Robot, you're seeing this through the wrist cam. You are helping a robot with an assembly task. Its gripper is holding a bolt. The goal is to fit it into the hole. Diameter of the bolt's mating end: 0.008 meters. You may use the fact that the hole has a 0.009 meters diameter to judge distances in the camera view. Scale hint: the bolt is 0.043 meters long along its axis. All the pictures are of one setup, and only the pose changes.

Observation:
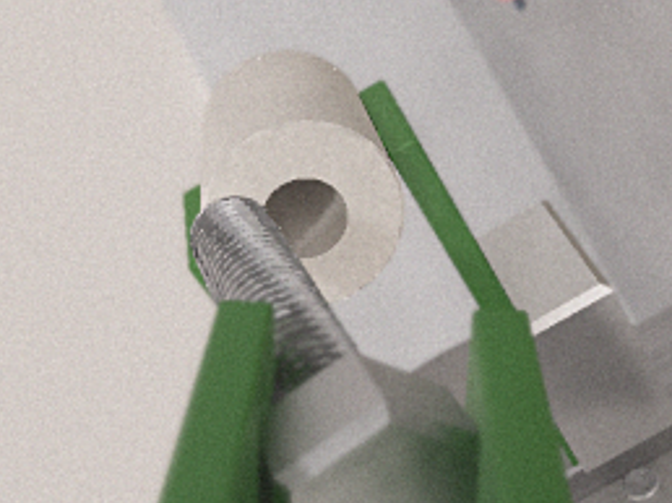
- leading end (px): (230, 234)

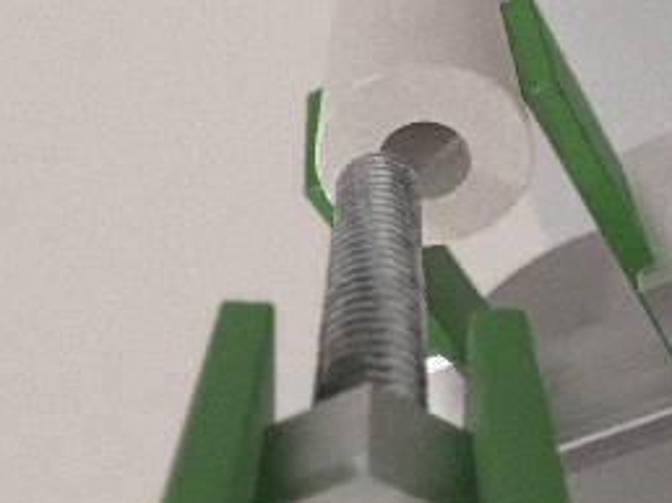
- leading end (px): (378, 187)

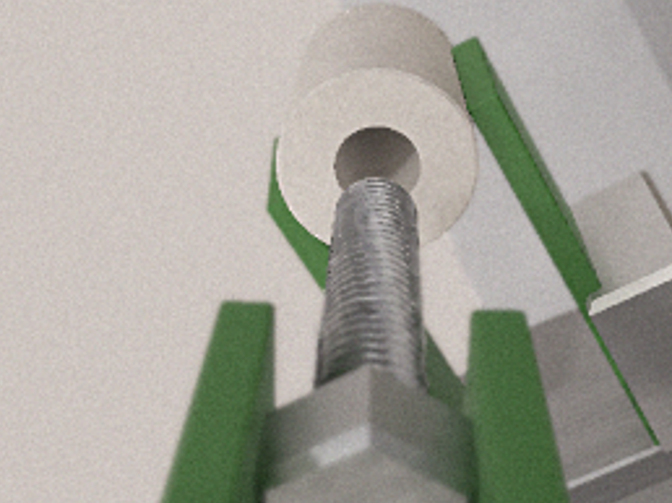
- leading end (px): (375, 214)

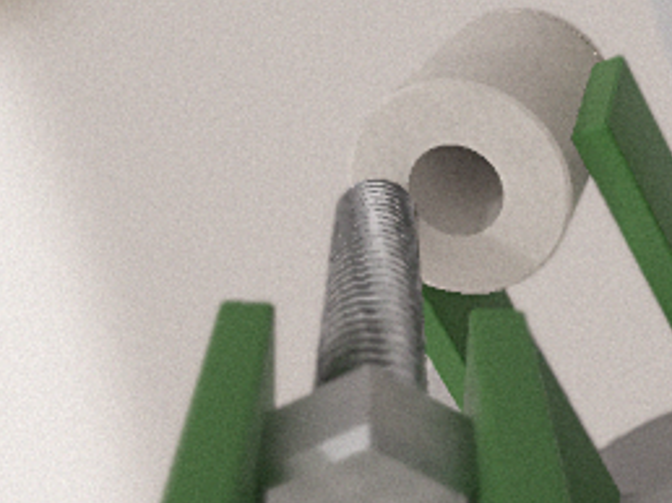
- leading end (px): (375, 214)

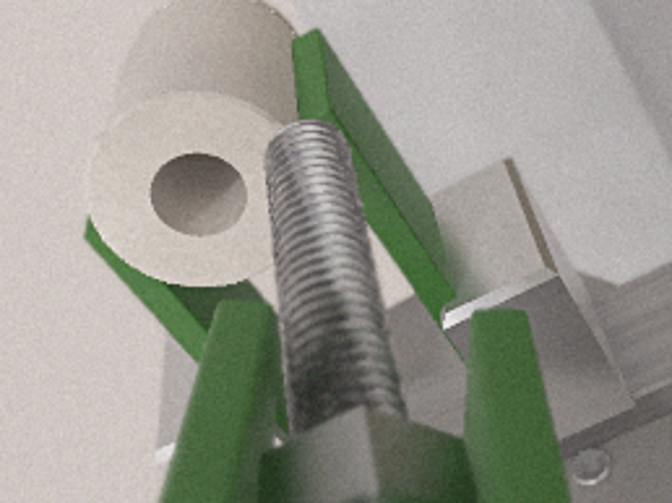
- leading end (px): (306, 154)

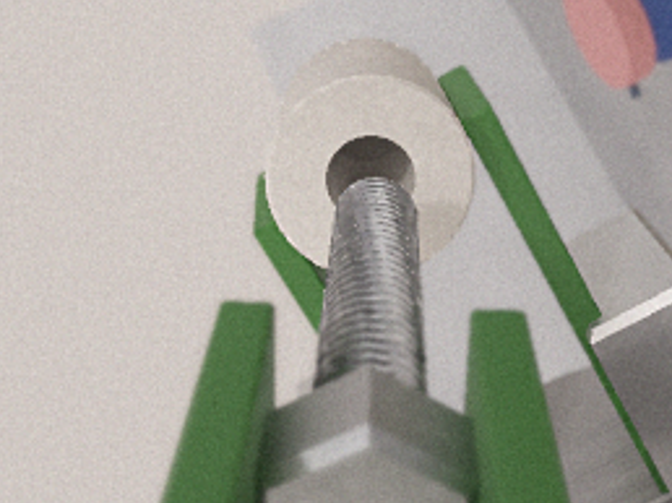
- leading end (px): (375, 214)

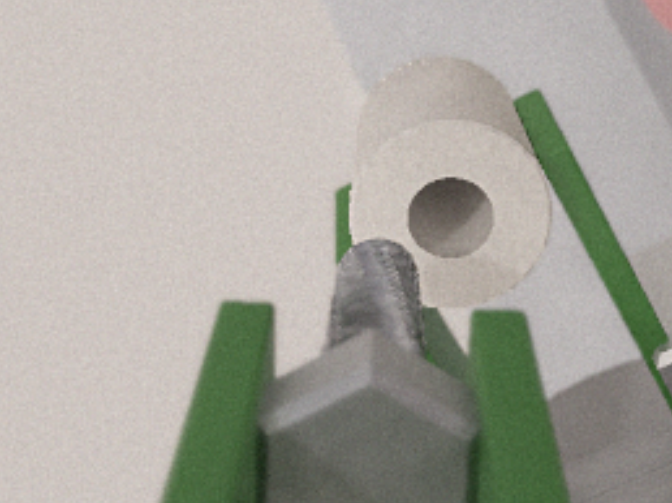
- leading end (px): (377, 277)

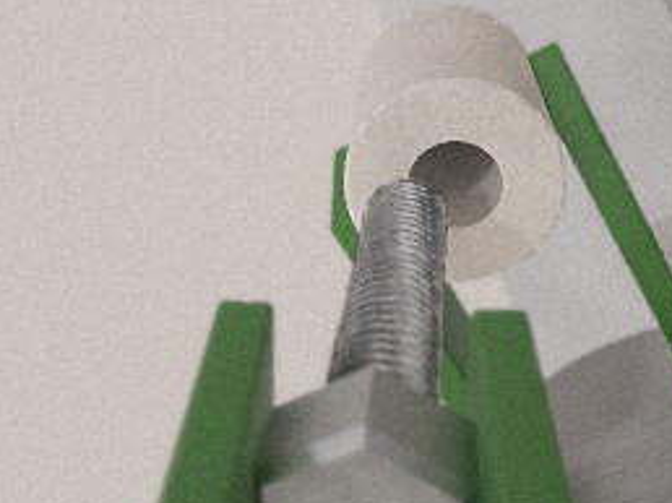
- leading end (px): (406, 215)
